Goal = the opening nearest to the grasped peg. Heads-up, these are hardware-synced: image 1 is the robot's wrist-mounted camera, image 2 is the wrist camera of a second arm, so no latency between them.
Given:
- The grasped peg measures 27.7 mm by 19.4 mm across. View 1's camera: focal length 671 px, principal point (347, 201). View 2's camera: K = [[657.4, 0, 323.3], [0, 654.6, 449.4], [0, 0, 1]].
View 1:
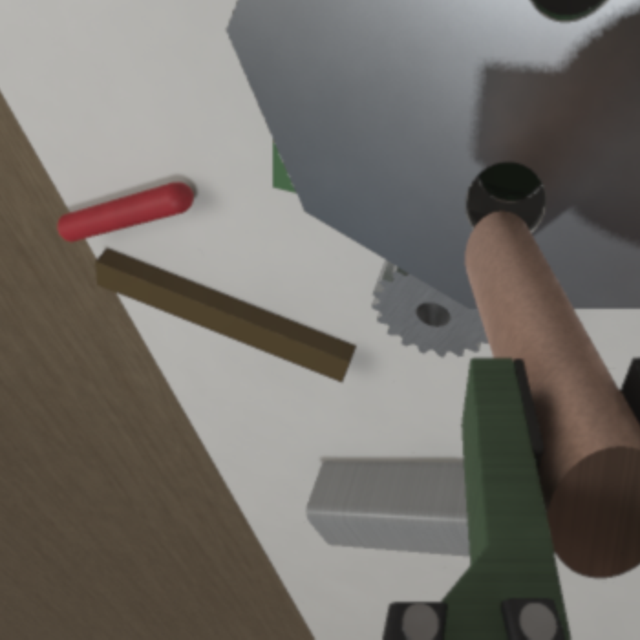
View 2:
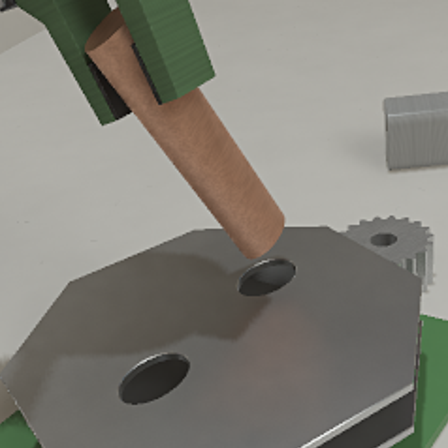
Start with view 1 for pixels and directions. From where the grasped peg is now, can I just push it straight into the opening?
No. Swing the grasped peg's tail end 15° left and 18° away from the camera, pivoting on its leading end. Twist it 9° clockwise, as seen from its tail end. Move the grasped peg 1 mm left and 5 mm toward the camera. Then guide it straight in.

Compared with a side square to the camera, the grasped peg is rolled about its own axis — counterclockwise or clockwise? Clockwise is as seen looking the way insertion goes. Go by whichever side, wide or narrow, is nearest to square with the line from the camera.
clockwise
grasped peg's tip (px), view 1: (499, 255)
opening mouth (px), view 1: (504, 204)
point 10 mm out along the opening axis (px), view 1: (500, 225)
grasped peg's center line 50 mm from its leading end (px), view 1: (543, 358)
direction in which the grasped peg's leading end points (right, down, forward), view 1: [0.02, -0.37, 0.93]
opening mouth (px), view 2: (266, 276)
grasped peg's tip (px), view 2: (263, 234)
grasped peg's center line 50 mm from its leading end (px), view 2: (191, 134)
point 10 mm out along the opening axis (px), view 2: (262, 256)
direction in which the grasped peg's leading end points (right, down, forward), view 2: [0.46, 0.50, 0.73]
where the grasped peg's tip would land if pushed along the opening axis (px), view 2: (270, 270)
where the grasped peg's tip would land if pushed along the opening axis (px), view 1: (506, 218)

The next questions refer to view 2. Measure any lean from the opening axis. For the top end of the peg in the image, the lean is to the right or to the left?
left

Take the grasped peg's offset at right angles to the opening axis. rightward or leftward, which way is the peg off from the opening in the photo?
rightward

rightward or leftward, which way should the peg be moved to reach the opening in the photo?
leftward
